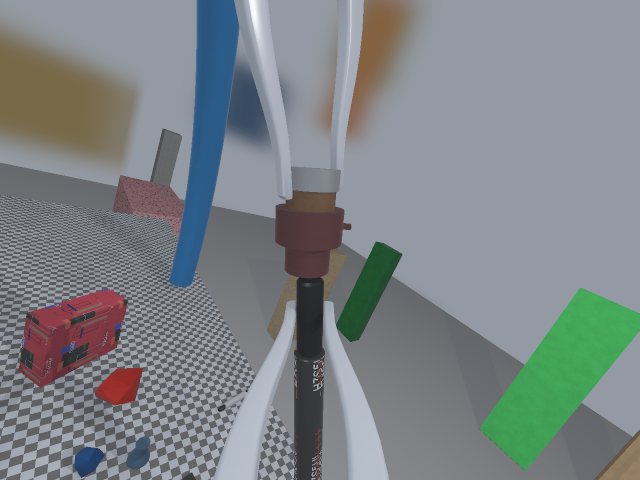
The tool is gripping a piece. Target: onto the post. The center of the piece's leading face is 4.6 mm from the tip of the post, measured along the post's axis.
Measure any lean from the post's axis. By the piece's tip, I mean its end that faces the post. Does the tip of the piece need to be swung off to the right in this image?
Yes.
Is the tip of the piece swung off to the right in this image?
No.
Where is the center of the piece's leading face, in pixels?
[306, 269]
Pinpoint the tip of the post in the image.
[310, 278]
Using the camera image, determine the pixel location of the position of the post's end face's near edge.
[310, 283]
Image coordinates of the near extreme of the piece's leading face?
[306, 278]
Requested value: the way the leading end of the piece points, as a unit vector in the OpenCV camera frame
[-0.07, 0.96, 0.27]
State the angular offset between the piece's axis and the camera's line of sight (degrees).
68
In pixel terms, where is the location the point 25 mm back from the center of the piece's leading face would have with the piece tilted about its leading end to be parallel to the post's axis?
[307, 225]
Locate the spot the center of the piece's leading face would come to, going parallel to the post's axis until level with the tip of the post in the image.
[306, 277]
